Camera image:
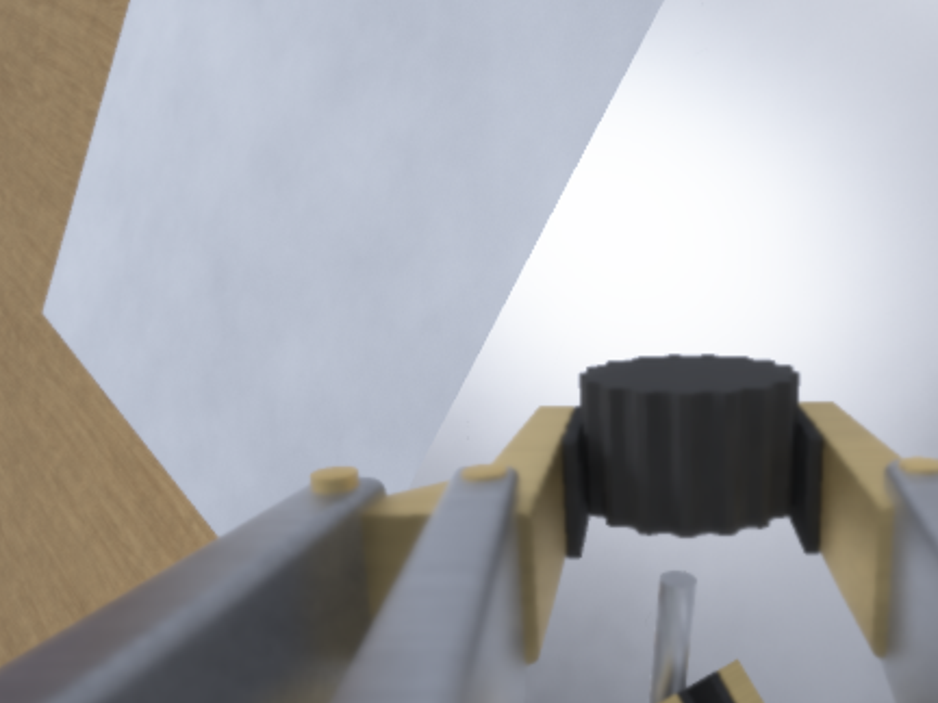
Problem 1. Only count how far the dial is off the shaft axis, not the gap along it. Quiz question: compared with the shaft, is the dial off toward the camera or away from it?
Away from it
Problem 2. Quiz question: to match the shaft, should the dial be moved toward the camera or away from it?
Toward it
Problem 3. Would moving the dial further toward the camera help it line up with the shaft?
Yes
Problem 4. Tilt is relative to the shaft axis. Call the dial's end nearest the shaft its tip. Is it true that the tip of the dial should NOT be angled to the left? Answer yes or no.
no
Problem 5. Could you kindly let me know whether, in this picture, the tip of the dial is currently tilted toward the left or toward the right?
The tip is tilted toward the right.
